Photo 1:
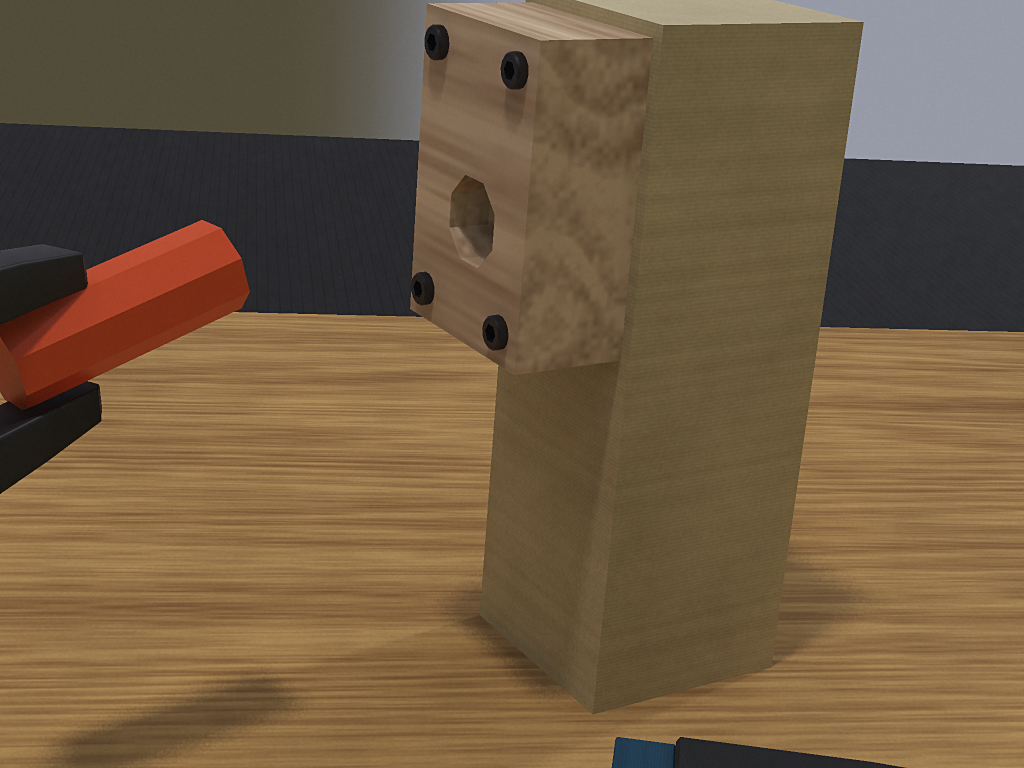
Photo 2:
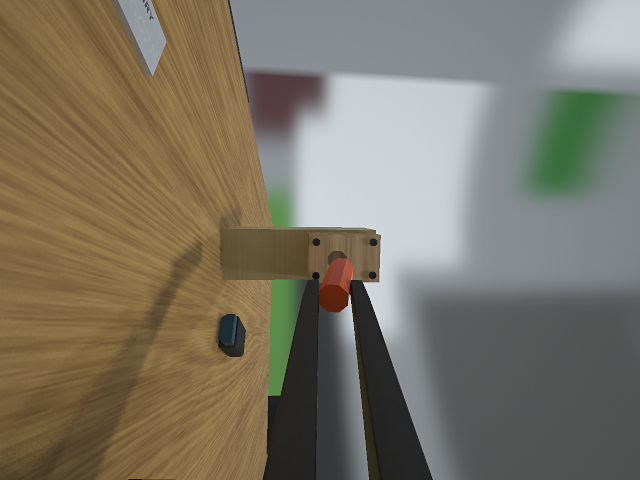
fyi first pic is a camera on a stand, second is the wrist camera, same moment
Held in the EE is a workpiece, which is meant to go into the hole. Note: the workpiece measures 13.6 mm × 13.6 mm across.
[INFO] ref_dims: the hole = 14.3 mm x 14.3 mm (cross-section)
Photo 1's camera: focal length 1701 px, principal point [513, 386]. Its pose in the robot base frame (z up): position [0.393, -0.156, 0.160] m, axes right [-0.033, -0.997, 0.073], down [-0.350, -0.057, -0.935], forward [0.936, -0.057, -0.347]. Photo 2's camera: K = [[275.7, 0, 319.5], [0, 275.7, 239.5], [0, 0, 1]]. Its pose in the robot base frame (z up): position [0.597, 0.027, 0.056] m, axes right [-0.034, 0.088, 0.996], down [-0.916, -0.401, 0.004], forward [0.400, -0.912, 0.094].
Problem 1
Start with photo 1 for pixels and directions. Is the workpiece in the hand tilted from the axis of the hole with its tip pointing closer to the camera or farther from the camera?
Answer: farther
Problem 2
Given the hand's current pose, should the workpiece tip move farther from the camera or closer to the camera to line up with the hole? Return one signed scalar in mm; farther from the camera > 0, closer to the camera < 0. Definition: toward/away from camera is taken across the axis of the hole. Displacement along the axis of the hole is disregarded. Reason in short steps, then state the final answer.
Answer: Photo 1: tip at [221, 264], hole at [471, 221]
Photo 2: tip at [341, 269], hole at [337, 260]
Let g be the gap along the axis, d the offset away from photo 1's camera, and s the offset downward in photo 1
s ≈ 3.3 mm
In photo 1 it looks 38.6 mm out along the axis: 0.87 g + 0.49 d = 38.6
In photo 2 it looks 5.4 mm out along the axis: 0.23 g - 0.88 d - 0.41 s = 5.4
Solving: g = 42.4 mm, d = 3.4 mm
Final answer: -3.4
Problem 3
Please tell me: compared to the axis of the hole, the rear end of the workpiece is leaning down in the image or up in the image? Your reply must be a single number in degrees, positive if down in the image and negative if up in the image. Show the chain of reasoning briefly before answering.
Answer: Tip at [221, 264]
30 mm back along its center line: [47, 343]
If it were straight, that would be at [26, 281]
The difference has a component of 62.5 px down in the image
At about 6.95 px/mm, that's 62.5 / 6.95 = 9.0 mm
Its rear end leans asin(9.0 / 30) = 17° that way, so its tip points up in the image
Final answer: 17
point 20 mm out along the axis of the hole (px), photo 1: [361, 230]
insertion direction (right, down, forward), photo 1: [0.85, -0.12, 0.51]
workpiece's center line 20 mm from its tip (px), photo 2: [337, 283]
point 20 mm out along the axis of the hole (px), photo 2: [341, 265]
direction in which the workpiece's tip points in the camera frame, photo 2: [0.18, -0.25, 0.95]
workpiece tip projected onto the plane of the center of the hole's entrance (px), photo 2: [331, 257]
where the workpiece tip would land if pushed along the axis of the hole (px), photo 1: [463, 242]
